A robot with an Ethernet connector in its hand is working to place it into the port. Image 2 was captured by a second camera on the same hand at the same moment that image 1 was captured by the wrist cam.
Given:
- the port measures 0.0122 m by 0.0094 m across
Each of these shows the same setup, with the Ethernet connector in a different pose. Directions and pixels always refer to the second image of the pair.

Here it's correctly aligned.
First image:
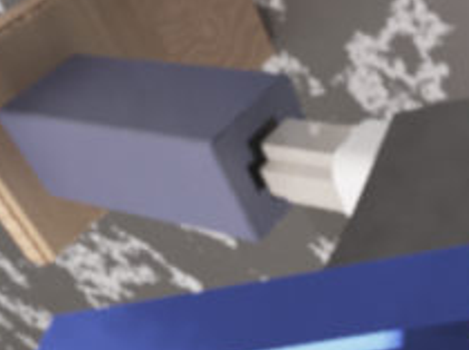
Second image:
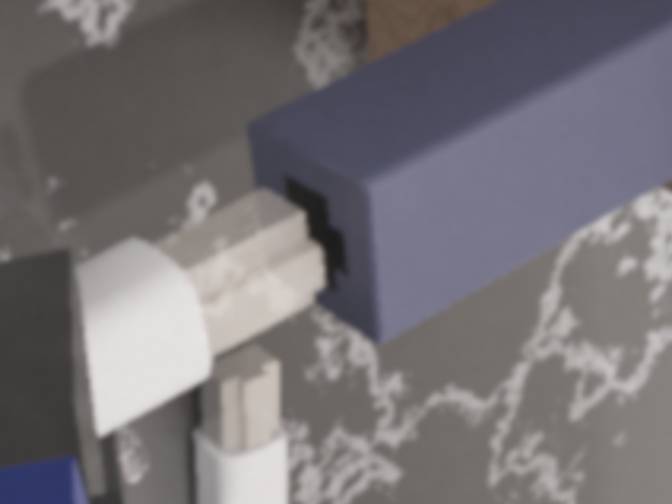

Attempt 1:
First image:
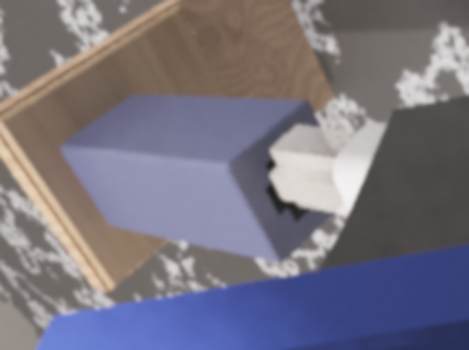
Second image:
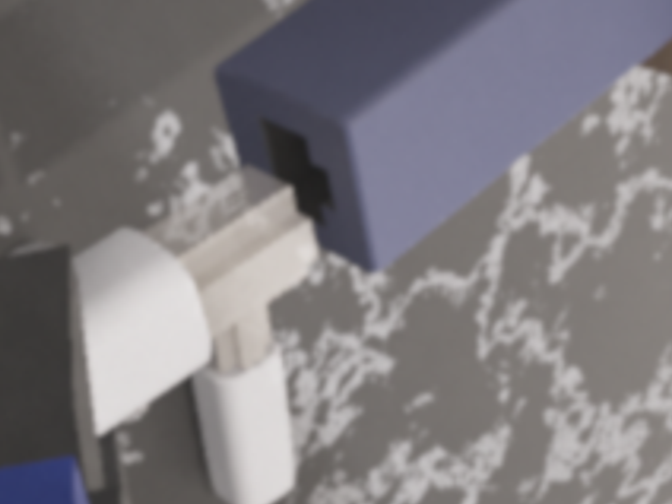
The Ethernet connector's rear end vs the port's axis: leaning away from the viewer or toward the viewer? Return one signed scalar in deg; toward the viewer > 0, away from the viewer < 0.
0.9
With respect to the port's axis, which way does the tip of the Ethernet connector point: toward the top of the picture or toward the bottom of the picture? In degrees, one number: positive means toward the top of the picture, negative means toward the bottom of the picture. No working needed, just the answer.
-3.8
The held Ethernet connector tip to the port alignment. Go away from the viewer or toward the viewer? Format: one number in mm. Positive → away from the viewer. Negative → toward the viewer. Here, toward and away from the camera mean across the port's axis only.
-2.4
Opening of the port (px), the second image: (292, 172)
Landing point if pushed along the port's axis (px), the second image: (302, 202)
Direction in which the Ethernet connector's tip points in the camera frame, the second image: [0.82, -0.52, 0.25]
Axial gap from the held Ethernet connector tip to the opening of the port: 3.2 mm
